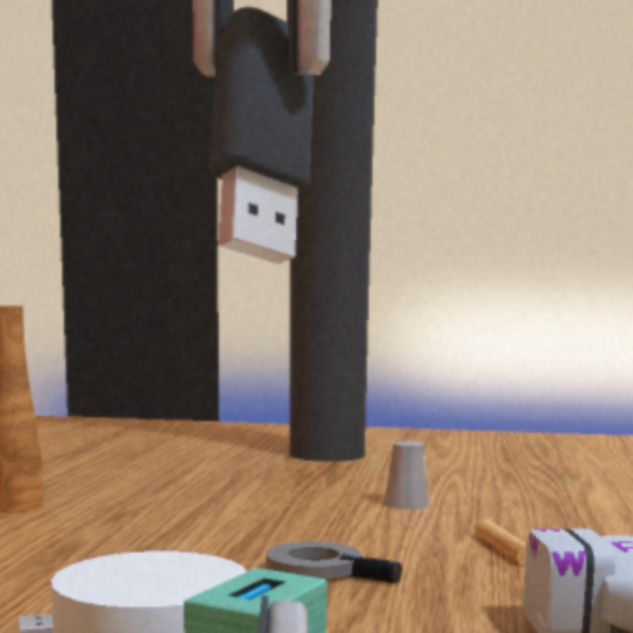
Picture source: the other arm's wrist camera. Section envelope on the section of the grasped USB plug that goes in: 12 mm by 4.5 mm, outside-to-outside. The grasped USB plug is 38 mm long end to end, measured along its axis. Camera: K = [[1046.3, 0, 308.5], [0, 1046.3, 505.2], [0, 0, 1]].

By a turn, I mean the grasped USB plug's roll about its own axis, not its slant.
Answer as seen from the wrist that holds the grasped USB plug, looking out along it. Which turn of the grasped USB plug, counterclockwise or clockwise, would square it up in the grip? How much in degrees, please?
Counterclockwise, 29°

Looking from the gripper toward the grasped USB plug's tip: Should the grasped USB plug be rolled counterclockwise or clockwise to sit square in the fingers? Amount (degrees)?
Counterclockwise, 29°

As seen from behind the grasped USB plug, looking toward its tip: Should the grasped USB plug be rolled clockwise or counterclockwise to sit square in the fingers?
Counterclockwise

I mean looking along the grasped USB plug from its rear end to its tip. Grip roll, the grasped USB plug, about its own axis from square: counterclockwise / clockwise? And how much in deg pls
Clockwise, 29°
